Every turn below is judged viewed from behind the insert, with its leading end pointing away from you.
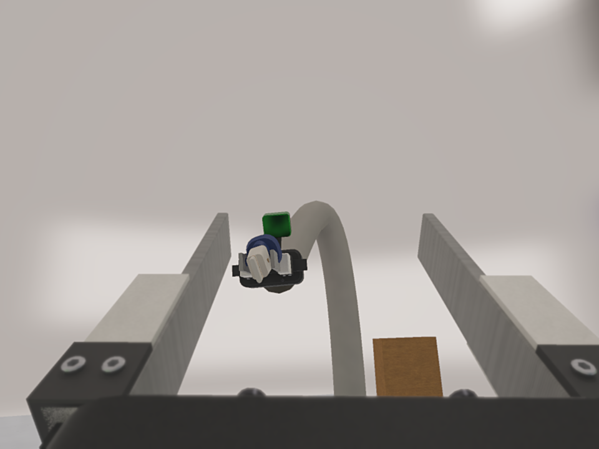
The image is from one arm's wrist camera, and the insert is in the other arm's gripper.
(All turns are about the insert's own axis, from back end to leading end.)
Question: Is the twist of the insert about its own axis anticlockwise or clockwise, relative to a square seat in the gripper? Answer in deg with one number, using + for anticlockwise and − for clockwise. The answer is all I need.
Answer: -12.9

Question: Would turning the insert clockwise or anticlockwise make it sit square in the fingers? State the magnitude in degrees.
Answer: Anticlockwise, 12.9 deg

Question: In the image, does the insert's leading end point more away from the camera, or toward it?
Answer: Toward
